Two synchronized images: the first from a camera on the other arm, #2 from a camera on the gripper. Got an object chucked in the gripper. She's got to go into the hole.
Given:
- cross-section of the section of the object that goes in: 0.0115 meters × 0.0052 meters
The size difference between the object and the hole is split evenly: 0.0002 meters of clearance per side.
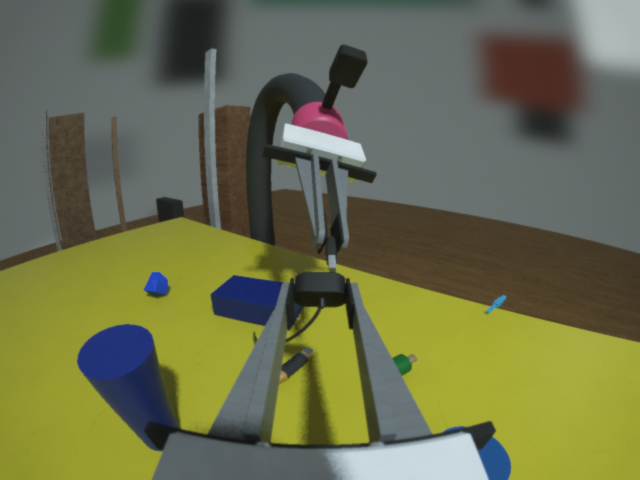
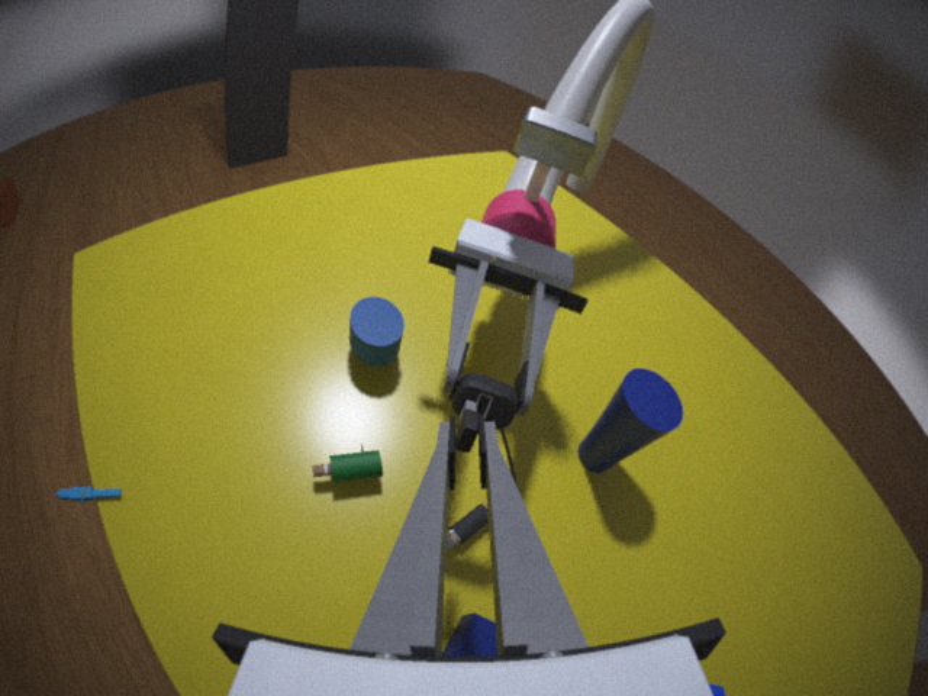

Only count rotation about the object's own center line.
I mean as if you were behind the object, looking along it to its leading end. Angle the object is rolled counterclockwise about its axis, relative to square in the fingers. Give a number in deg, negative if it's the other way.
-20

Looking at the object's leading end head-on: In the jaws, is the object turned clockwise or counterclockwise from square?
counterclockwise
